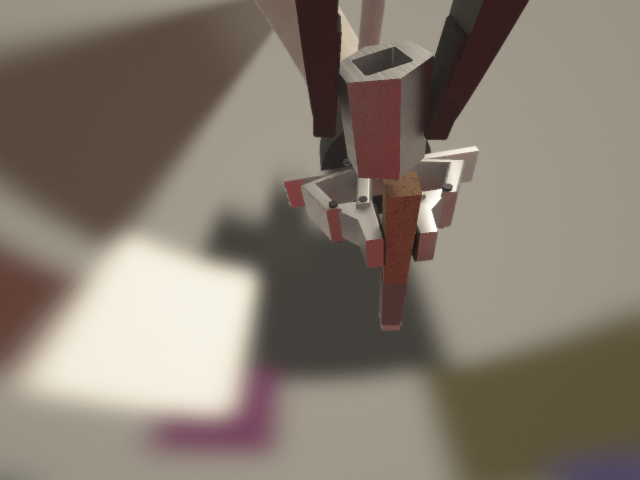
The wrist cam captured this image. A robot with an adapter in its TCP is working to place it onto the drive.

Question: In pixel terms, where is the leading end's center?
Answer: (384, 157)

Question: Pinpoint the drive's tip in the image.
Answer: (401, 184)

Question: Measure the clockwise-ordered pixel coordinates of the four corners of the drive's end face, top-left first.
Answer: (382, 174), (416, 170), (422, 194), (386, 198)

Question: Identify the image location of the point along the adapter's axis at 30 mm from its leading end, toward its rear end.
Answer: (381, 67)

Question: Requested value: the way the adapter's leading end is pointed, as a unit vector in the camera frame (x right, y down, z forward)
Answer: [0.21, 0.62, 0.76]

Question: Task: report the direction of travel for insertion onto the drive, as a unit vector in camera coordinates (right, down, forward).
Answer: [0.17, 0.59, 0.79]

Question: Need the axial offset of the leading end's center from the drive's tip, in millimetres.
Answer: 10.0 mm

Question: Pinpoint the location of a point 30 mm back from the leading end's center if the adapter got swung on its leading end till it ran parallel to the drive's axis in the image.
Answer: (386, 69)

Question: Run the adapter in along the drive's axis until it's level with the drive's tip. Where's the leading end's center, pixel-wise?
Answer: (384, 178)

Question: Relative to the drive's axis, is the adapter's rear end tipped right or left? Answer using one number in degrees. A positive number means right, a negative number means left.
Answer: -2.6

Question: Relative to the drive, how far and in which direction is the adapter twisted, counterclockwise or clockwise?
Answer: It's twisted 14.7° counterclockwise.

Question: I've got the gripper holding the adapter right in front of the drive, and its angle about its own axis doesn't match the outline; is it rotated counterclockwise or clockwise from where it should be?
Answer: It's rotated 14.7° counterclockwise from where it should be.

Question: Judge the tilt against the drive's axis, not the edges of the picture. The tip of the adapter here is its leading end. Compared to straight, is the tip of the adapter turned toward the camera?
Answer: Yes

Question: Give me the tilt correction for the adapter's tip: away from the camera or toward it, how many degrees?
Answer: Away from the camera, 2.5°

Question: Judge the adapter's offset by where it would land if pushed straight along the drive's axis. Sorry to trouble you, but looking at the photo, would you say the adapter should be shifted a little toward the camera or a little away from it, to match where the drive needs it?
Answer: toward

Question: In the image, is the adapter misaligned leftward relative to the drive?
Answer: Yes

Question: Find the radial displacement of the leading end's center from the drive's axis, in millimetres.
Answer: 7.2 mm
